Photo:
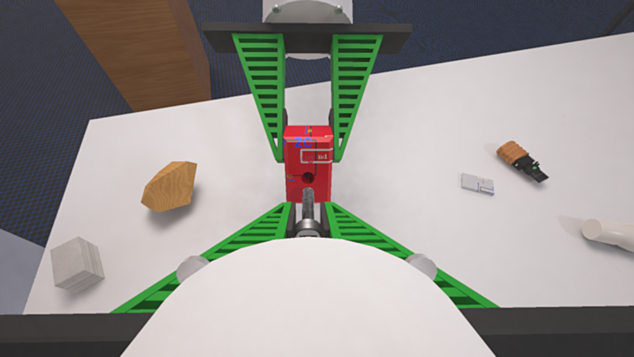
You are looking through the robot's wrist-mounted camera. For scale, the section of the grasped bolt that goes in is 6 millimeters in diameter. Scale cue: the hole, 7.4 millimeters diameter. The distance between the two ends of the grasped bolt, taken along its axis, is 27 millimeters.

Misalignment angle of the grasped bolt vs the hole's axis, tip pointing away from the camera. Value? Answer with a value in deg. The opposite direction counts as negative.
-18.1

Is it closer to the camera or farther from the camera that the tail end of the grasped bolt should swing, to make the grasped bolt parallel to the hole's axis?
closer

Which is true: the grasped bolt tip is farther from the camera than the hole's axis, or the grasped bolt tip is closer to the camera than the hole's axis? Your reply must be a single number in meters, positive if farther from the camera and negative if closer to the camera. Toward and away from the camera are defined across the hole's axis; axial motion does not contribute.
0.0031

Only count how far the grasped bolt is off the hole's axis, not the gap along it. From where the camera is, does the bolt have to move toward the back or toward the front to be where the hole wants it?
front

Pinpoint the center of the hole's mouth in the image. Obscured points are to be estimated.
(308, 178)

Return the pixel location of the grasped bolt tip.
(308, 191)

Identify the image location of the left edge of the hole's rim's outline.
(301, 178)

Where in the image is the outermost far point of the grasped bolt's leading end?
(308, 195)

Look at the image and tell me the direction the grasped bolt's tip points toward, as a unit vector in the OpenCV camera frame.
[-0.02, -0.69, 0.72]

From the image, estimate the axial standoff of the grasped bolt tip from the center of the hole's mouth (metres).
0.0092 m

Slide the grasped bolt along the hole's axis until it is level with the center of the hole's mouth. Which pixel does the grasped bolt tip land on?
(308, 183)

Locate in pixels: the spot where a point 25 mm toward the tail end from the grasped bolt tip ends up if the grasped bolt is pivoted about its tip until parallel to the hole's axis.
(308, 219)
